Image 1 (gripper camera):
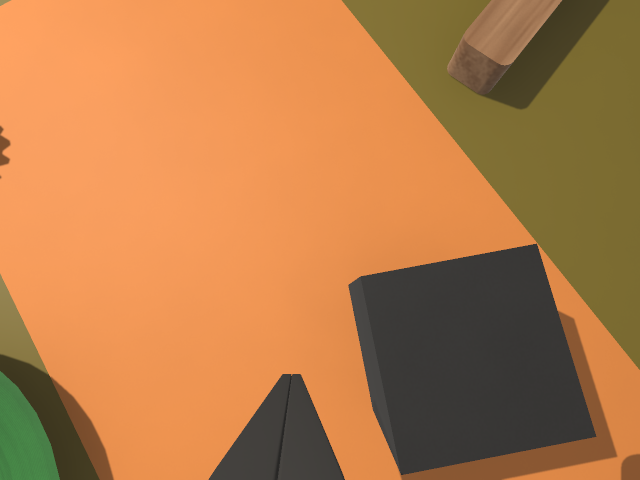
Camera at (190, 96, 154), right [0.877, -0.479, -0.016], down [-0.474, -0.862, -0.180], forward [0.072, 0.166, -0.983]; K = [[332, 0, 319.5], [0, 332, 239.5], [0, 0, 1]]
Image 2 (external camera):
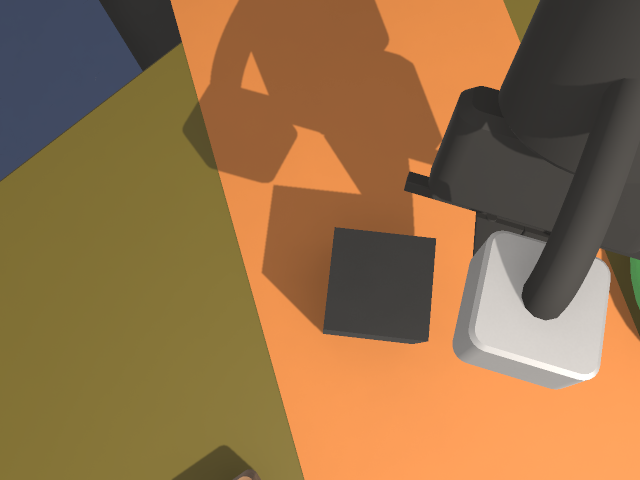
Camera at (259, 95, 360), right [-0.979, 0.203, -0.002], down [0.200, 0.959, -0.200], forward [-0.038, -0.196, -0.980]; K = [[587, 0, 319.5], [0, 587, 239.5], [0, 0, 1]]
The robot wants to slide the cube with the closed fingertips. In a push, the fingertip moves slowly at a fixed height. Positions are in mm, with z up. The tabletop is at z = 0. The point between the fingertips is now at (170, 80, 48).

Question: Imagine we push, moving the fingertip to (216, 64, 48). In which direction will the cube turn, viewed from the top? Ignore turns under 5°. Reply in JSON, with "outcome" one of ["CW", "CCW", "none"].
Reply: {"outcome": "none"}
